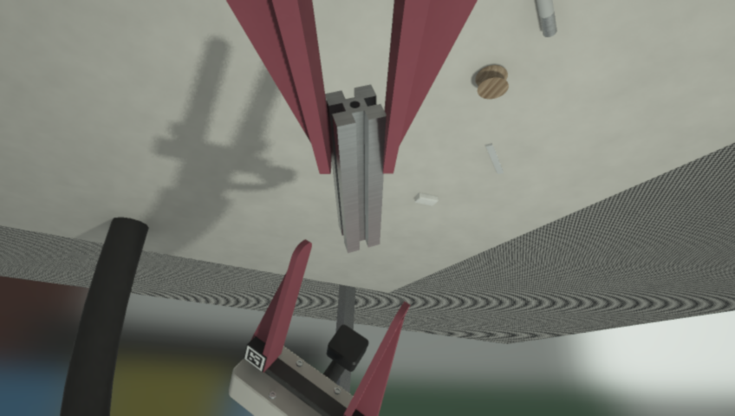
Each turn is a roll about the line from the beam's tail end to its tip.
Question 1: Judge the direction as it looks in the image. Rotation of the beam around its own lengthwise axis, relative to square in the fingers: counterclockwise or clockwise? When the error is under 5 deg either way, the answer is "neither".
Counterclockwise

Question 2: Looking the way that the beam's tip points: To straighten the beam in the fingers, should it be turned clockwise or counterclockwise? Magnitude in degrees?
Clockwise, 17 deg

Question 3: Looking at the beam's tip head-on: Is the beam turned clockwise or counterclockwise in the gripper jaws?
Clockwise
